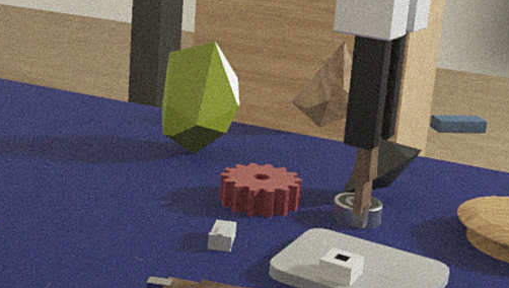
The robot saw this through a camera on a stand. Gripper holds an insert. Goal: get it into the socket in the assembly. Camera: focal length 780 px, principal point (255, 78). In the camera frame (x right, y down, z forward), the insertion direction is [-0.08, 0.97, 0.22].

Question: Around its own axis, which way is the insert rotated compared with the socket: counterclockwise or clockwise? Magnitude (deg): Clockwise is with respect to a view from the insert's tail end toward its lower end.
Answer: Hard to tell from this view: somewhere between 28° clockwise and 11° counterclockwise. A closer look or another angle would help.
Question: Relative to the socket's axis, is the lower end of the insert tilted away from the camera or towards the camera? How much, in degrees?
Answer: 0°
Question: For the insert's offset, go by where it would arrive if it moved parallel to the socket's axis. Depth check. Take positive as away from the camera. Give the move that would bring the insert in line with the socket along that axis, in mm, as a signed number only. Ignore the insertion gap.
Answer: +5.5
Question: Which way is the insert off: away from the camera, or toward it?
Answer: toward
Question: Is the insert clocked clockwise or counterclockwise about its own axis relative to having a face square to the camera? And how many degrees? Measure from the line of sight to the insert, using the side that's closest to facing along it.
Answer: Hard to tell from this view: probably between 50° clockwise and 11° clockwise. A closer look or another angle would help.
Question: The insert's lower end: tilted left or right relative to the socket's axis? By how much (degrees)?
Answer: 0°
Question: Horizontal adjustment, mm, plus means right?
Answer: -6.8 mm
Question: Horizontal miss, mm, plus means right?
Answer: 6.8 mm
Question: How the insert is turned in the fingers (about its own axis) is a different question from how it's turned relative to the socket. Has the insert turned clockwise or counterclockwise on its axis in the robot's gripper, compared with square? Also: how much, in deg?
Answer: Unclear from this view: somewhere between 33° clockwise and 6° counterclockwise. I'd look again from closer, or from another side.
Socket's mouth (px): (342, 257)
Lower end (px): (359, 225)
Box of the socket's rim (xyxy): [333, 253, 350, 261]
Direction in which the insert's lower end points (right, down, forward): [-0.08, 0.97, 0.22]
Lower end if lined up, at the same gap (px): (346, 219)
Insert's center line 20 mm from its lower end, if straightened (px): (363, 189)
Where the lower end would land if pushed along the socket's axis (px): (354, 263)
